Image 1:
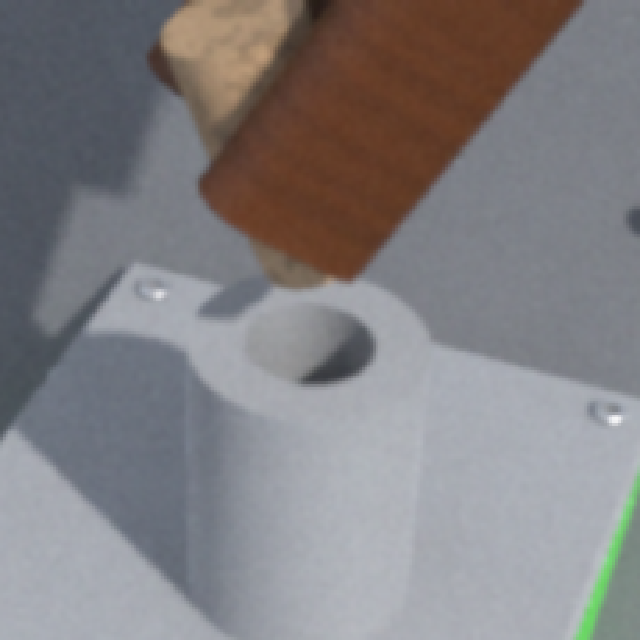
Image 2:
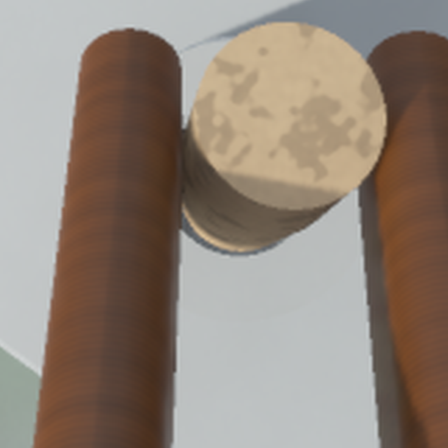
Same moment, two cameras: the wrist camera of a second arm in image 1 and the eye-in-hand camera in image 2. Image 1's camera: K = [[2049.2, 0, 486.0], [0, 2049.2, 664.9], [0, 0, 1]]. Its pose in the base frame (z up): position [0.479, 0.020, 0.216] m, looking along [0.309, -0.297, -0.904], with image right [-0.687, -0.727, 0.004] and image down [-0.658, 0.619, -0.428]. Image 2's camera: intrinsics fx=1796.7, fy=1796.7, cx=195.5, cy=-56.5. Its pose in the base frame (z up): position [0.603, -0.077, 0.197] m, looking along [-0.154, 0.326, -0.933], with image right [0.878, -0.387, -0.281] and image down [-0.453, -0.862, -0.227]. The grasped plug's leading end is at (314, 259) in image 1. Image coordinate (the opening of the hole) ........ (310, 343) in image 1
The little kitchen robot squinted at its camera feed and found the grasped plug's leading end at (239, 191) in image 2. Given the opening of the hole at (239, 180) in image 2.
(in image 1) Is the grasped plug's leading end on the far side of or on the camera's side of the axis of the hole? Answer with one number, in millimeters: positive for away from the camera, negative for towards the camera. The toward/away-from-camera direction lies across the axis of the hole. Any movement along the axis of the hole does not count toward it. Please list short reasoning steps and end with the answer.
Tip at (314, 259), hole at (310, 343)
Gap along the axis ≈ 10.0 mm
Pushed straight in, it lands at (310, 343)
Its miss has a component of 0.1 px towards the camera
Scale that way ≈ 6.35 px/mm
Offset = 0.1 / 6.35 = 0.0 mm
Answer: 0.0
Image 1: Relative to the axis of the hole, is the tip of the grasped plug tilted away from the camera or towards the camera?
towards
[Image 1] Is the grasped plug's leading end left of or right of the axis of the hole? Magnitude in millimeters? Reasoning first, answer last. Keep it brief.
Tip at (314, 259), hole at (310, 343)
Gap along the axis ≈ 10.0 mm
Pushed straight in, it lands at (310, 343)
Its miss has a component of 0.1 px right
Scale that way ≈ 10.26 px/mm
Offset = 0.1 / 10.26 = 0.0 mm
Answer: 0.0 mm
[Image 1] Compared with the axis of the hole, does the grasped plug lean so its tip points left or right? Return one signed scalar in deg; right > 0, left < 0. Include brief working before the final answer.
Tip at (314, 259)
20 mm back along its center line: (250, 70)
If it were straight, that would be at (324, 70)
The difference has a component of 74.1 px left
At about 11.51 px/mm, that's 74.1 / 11.51 = 6.4 mm
Its rear end leans asin(6.4 / 20) = 19° that way, so its tip points right
Answer: +19
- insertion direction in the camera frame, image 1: [-0.10, 0.68, 0.72]
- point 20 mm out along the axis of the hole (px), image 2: (240, 204)
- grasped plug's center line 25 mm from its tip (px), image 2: (291, 114)
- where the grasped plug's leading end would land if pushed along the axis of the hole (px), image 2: (238, 180)
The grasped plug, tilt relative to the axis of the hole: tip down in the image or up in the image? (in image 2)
down
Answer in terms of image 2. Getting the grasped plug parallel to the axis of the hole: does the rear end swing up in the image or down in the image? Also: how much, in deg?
down, 17°
